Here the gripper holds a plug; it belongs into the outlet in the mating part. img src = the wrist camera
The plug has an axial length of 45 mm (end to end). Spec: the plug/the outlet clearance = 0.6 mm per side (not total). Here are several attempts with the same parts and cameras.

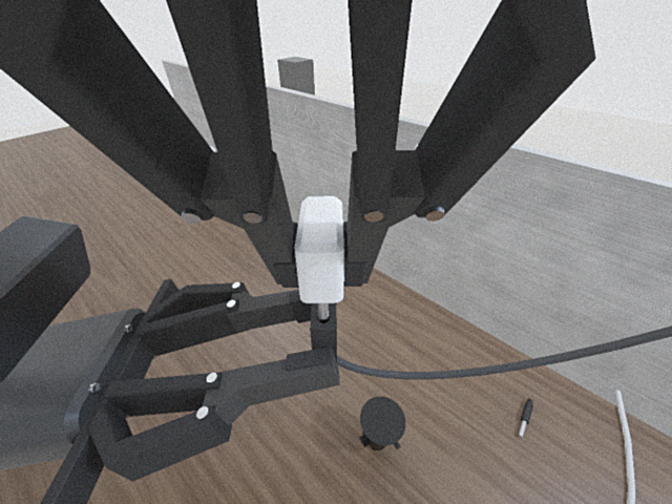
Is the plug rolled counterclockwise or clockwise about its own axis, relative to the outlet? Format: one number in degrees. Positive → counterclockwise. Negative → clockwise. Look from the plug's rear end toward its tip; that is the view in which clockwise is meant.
0

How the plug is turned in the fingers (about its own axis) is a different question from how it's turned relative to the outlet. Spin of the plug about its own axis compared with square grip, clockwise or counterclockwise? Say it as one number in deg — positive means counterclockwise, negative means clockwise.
0

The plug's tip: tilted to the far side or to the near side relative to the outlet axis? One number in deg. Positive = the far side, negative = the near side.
0

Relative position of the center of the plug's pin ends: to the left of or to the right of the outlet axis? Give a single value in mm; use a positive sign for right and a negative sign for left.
0.0

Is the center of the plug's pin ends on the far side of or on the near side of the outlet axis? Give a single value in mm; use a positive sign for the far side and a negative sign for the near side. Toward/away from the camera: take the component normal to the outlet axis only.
0.0

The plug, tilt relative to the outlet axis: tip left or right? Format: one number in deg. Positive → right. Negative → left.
0
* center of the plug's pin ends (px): (324, 300)

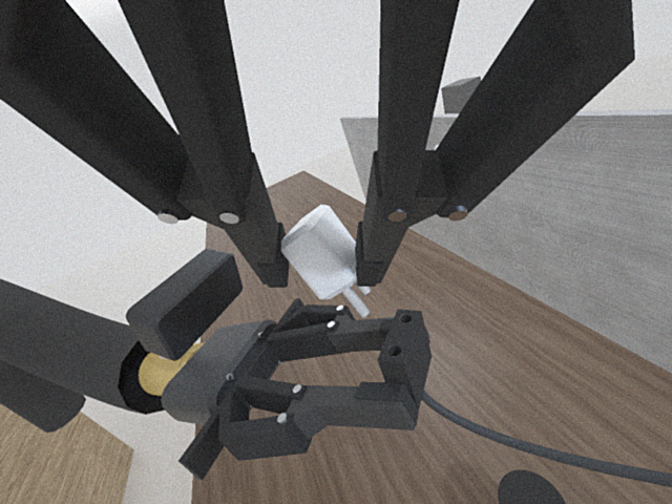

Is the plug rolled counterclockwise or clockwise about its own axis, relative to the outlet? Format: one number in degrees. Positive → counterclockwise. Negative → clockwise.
23

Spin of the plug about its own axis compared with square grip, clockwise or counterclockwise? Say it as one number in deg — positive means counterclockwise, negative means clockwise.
-10

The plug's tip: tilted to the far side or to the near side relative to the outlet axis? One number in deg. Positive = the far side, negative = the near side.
-12

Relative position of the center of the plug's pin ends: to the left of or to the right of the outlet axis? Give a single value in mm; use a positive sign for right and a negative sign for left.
-10.3

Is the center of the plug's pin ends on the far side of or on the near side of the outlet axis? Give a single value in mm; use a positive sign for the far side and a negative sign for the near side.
7.0

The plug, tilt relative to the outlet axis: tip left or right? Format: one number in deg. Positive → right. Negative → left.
18
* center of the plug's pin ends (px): (366, 303)

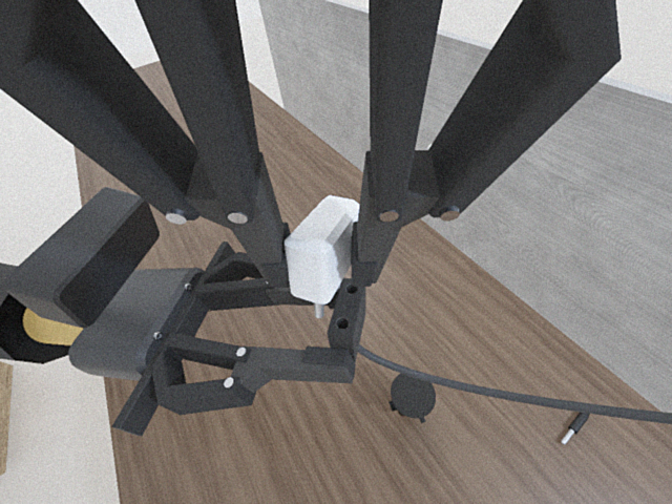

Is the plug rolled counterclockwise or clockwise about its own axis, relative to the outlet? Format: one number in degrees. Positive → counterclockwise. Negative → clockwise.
-8

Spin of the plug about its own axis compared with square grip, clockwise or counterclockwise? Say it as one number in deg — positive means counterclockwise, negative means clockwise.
-23

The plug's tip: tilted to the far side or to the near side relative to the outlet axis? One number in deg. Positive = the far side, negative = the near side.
-10

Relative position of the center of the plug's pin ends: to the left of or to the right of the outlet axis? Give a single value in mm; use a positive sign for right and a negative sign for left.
-8.7

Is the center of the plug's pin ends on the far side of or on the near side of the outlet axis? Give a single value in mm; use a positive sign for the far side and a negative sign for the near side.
2.7

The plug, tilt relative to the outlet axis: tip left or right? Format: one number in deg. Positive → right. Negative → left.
-5
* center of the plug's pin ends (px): (327, 300)

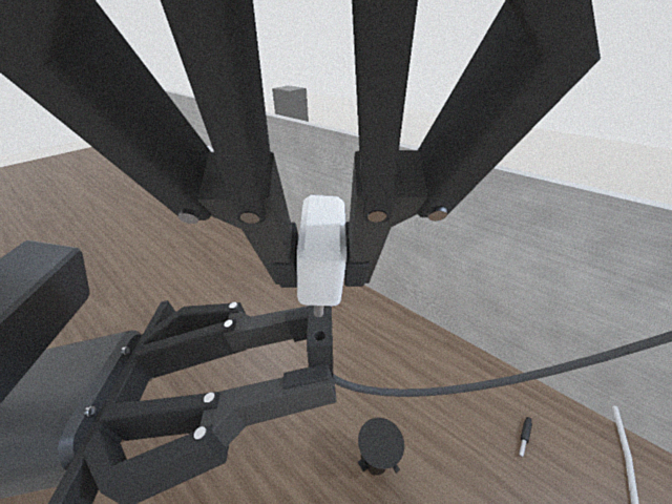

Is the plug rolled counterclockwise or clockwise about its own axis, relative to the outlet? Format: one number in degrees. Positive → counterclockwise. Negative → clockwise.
-1

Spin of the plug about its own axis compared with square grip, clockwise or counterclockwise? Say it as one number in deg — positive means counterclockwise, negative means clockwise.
0

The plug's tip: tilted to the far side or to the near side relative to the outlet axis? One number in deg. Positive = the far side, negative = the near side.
10

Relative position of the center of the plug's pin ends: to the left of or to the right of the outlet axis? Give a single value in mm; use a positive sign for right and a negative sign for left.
0.2

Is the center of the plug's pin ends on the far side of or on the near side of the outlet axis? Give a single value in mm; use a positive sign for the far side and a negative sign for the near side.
3.7

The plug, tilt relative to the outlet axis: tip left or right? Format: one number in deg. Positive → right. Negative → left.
-4
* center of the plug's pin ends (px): (319, 297)

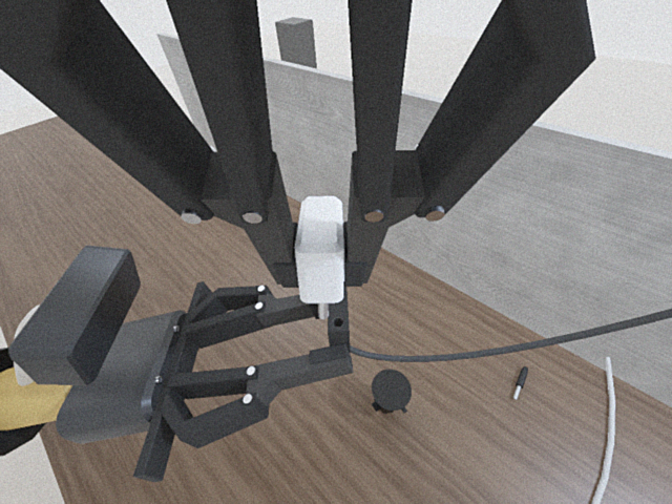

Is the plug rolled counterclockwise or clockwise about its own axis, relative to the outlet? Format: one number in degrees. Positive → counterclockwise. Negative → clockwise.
0

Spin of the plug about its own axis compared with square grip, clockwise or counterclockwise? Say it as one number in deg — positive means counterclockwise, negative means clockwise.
0

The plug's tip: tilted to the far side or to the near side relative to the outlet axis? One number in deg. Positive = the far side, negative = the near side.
-6

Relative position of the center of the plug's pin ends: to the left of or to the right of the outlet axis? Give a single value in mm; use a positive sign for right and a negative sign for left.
-6.7

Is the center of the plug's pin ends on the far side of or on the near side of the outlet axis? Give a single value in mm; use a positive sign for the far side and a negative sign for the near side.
-14.5

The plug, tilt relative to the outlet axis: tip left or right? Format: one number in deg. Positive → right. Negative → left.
-3
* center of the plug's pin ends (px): (324, 300)

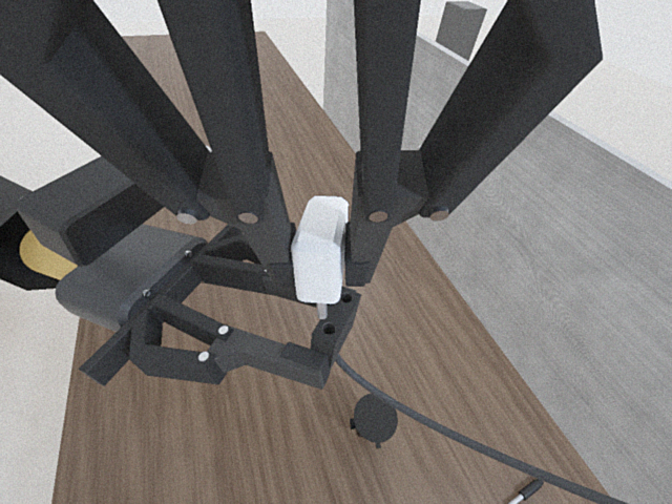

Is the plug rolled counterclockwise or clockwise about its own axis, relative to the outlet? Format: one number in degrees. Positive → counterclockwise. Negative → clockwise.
19

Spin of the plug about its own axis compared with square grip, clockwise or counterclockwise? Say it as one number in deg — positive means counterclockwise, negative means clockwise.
-7

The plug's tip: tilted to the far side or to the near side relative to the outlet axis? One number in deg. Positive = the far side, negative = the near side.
-9

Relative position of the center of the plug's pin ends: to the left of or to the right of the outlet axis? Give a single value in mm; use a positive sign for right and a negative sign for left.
-6.8

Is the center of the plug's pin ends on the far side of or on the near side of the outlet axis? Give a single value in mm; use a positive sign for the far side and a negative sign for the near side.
2.7

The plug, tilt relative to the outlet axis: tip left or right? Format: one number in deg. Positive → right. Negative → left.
7
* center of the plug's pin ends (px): (325, 300)

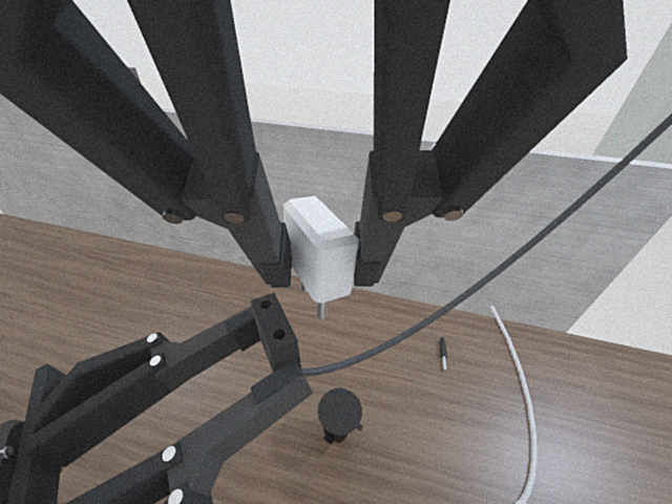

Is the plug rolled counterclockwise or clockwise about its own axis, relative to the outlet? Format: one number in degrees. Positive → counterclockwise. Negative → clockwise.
0

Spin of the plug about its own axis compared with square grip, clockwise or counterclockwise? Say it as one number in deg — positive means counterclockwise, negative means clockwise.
27

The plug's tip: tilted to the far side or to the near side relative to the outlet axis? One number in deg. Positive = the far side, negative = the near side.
-2

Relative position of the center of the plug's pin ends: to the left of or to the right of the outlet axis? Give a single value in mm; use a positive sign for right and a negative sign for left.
19.0

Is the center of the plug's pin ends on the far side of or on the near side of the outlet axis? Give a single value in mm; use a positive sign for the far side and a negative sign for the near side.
5.0

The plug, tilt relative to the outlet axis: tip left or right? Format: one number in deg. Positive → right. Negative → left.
-6
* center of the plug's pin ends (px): (313, 302)

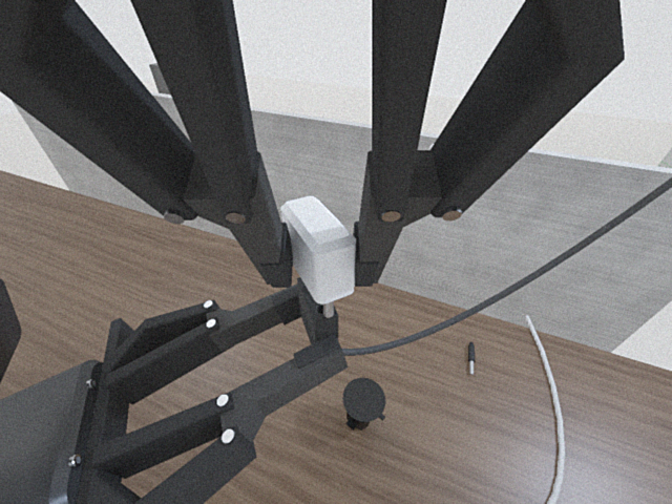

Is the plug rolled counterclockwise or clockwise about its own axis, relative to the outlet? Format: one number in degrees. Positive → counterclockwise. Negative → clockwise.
7

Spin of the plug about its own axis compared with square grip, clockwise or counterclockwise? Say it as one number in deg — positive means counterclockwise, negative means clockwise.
26

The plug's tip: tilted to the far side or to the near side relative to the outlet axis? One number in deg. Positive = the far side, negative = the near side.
0

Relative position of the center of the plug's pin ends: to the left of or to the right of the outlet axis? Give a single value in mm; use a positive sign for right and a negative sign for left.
1.5

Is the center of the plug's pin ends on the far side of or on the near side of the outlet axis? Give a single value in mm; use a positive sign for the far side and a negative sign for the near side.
-5.3

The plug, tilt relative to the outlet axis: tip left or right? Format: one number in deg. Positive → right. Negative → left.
0
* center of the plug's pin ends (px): (319, 300)
